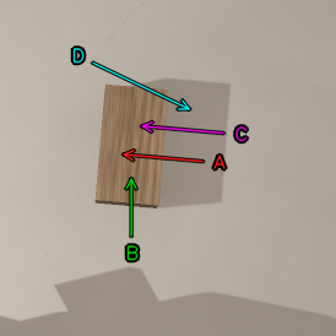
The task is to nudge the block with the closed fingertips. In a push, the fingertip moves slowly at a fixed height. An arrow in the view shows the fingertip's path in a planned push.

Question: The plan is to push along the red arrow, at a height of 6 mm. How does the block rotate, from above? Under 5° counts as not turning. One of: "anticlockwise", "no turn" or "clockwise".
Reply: clockwise
